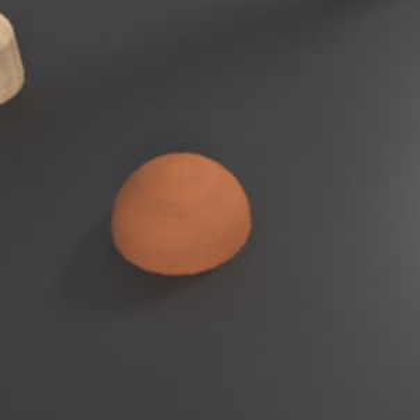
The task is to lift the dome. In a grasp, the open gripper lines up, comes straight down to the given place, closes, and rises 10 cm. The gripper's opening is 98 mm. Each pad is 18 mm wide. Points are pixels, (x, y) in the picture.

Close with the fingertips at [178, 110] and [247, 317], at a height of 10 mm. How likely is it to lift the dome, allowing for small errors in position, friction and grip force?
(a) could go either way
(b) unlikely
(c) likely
a
